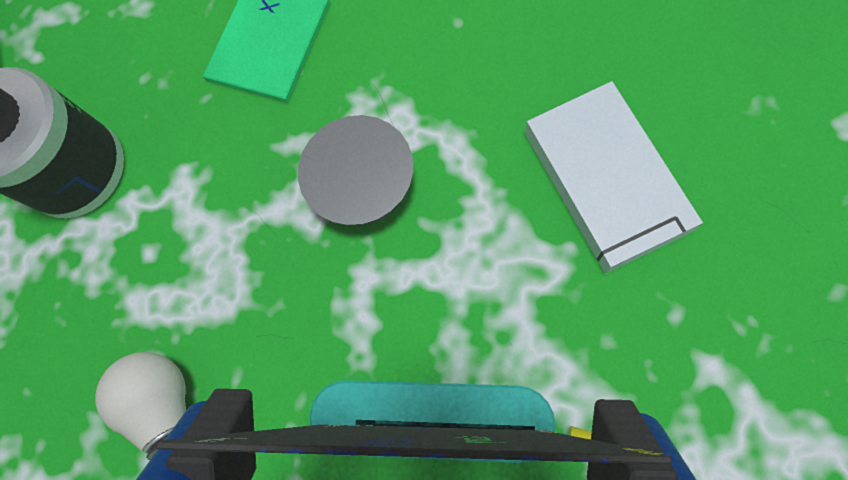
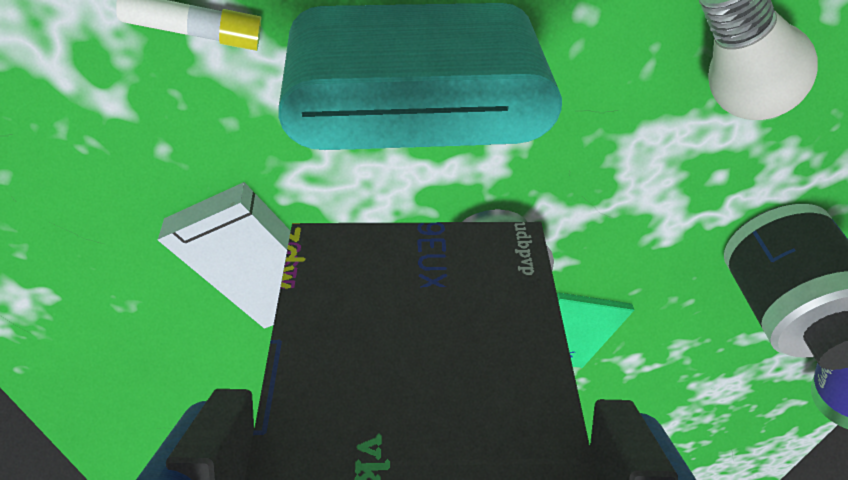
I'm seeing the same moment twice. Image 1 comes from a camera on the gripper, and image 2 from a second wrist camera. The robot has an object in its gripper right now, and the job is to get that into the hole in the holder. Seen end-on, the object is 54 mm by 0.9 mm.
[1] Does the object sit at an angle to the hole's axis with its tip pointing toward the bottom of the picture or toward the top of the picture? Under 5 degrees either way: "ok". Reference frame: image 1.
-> ok
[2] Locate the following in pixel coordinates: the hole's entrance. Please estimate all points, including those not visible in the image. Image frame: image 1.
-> (443, 425)
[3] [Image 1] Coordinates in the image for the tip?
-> (432, 429)
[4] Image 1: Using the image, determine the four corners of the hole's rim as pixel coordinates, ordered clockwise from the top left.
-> (358, 419), (532, 426), (532, 431), (357, 425)
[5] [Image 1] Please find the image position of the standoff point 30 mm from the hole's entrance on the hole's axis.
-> (435, 427)
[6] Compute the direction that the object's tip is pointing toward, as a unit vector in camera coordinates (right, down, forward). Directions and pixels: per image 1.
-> [0.04, 0.27, 0.96]
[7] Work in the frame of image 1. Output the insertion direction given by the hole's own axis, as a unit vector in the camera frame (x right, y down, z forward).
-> [0.10, 0.27, 0.96]
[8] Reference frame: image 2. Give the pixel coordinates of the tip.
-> (417, 223)
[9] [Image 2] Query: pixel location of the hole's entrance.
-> (406, 111)
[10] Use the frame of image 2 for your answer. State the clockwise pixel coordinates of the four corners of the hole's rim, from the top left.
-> (304, 111), (506, 105), (505, 111), (304, 117)
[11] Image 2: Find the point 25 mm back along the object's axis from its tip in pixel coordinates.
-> (418, 316)
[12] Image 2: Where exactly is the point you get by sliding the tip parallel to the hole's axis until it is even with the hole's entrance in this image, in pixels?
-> (405, 111)
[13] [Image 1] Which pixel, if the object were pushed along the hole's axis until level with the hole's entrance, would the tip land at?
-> (444, 426)
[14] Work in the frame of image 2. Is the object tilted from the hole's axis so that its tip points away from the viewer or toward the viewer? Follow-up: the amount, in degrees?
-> 0.4 degrees away
